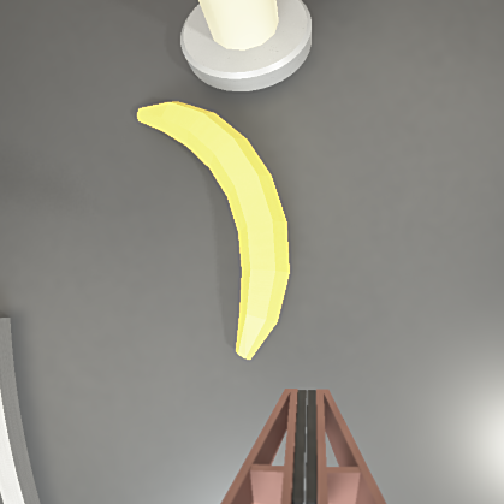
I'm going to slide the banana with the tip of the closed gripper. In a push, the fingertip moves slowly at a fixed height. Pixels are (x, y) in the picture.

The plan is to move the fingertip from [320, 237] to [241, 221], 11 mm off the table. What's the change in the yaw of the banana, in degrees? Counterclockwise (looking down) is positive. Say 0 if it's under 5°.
-13
